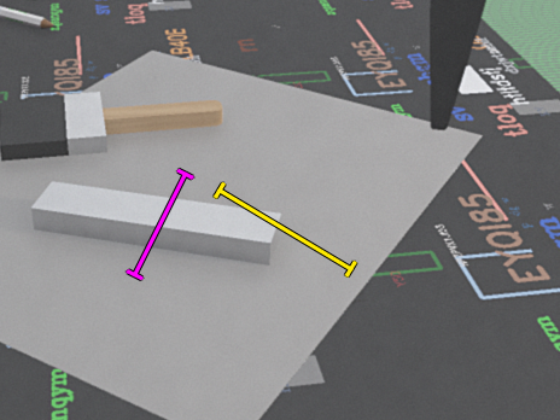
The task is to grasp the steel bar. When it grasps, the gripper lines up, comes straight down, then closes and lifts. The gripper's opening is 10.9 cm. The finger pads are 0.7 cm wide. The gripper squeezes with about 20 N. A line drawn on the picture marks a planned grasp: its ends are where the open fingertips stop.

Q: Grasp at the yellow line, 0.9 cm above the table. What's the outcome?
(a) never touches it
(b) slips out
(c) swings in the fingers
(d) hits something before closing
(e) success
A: b
